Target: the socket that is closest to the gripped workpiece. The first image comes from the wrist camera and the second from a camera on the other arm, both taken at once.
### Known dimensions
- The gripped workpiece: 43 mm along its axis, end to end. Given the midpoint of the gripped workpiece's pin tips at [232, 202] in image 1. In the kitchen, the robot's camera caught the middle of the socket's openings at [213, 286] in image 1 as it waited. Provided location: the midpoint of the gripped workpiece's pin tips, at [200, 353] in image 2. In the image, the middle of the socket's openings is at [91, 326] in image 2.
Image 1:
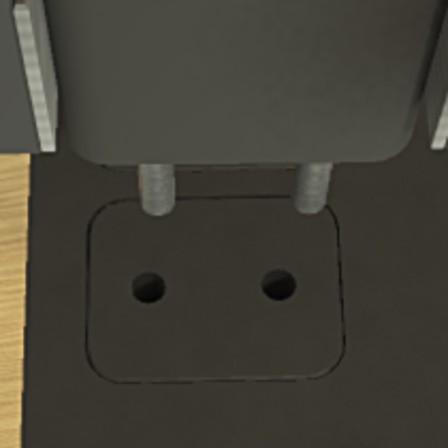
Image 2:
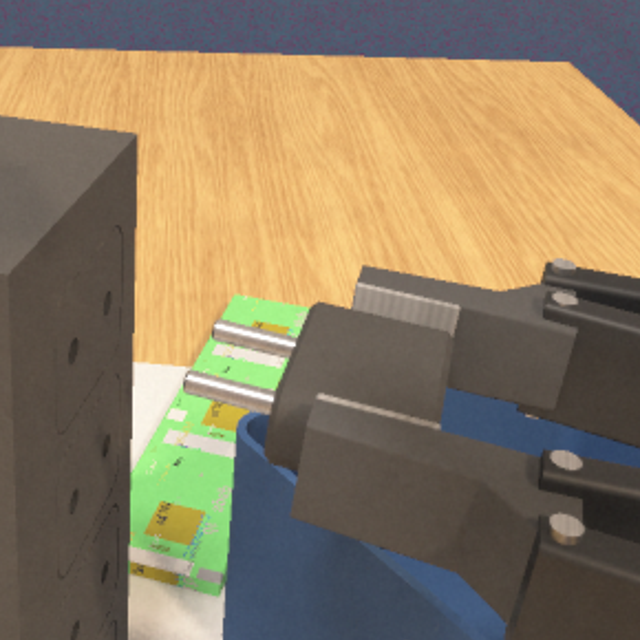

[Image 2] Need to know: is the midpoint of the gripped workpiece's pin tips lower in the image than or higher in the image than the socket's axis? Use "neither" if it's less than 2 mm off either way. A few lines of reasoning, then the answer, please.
Tip at [200, 353], socket at [91, 326]
Gap along the axis ≈ 22.2 mm
Pushed straight in, it lands at [86, 333]
Its miss has a component of 7.2 px toward the bottom of the picture
Scale that way ≈ 5.31 px/mm
Offset = 7.2 / 5.31 = 1.4 mm
Answer: neither
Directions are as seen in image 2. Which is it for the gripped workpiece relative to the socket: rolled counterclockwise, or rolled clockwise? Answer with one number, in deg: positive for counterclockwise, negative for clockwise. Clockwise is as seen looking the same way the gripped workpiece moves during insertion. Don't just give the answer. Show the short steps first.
Across its tip, its midline runs from [199, 363] to [201, 344]
Matched to the socket, that would run from [199, 363] to [201, 344]
So it's rolled about 0°
Answer: 0
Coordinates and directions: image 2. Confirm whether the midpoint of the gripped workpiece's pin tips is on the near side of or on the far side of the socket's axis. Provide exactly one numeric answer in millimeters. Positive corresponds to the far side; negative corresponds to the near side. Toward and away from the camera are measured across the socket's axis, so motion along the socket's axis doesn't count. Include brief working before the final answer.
Image 2: tip at [200, 353], socket at [91, 326]
Image 1: tip at [232, 202], socket at [213, 286]
Let g be the gap along the axis, d the offset away from image 2's camera, and s the offset downward in image 2
s ≈ 1.4 mm
In image 2 it looks 20.6 mm out along the axis: 0.96 g + 0.29 d = 20.6
In image 1 it looks 2.5 mm across the axis (right is positive): -0.85 d + 0.52 s = 2.5
Solving: g = 22.1 mm, d = -2.1 mm
Answer: -2.1
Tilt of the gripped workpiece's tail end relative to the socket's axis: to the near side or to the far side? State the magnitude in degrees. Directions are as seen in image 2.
1° to the far side
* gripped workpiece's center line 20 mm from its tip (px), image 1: [238, 92]
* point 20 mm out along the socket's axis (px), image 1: [213, 212]
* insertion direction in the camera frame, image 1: [0.02, 0.28, 0.96]
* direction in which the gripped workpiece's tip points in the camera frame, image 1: [0.00, 0.34, 0.94]
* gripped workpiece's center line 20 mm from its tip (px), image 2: [307, 380]
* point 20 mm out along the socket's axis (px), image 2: [192, 344]
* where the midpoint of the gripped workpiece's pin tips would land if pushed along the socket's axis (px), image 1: [230, 285]
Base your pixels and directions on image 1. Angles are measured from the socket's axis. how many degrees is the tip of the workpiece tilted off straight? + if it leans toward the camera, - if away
+4°
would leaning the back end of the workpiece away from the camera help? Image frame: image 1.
no
